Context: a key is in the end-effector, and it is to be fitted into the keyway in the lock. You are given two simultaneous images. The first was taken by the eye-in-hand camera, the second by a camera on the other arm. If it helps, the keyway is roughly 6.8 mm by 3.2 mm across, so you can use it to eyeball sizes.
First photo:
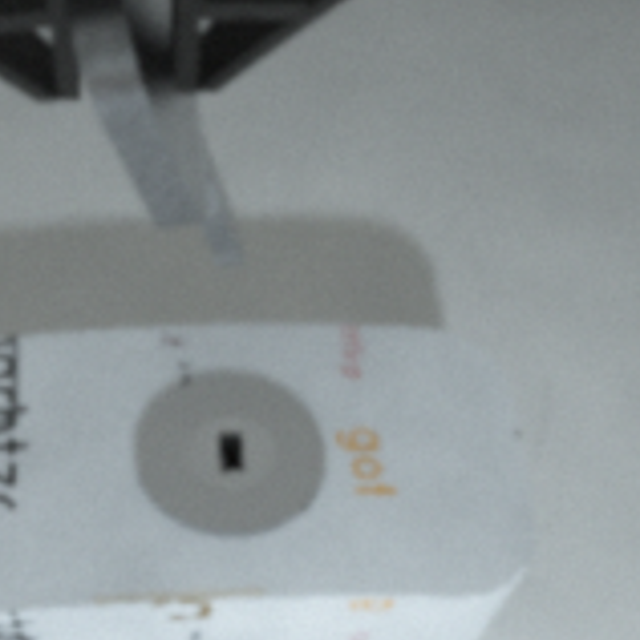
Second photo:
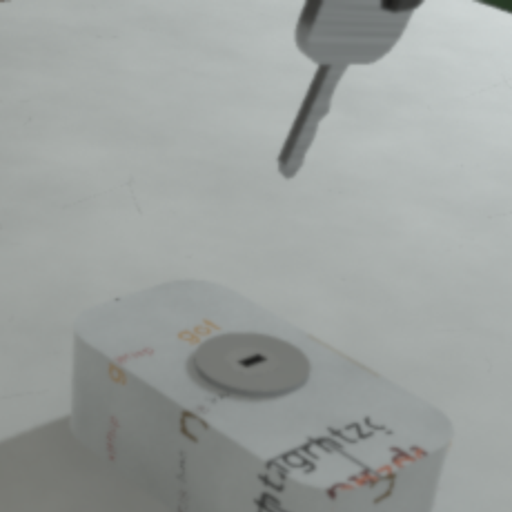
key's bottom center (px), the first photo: (232, 259)
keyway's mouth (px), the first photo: (231, 451)
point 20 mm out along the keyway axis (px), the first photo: (238, 372)
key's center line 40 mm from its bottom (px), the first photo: (134, 28)
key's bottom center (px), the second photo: (285, 174)
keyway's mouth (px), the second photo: (252, 360)
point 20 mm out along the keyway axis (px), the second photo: (263, 277)
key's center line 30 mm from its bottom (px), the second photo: (351, 29)
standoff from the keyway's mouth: 42.8 mm
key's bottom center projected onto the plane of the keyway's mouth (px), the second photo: (259, 363)
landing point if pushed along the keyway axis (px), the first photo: (217, 454)
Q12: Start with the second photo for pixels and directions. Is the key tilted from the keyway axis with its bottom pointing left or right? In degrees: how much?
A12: left, 16 deg
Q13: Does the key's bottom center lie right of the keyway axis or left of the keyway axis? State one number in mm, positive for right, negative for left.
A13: 1.6
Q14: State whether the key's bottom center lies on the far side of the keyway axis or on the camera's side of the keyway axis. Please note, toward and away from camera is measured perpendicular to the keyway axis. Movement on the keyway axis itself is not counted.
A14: camera's side
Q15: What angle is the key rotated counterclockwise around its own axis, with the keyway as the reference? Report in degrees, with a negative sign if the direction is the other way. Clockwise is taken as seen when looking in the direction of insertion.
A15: 1
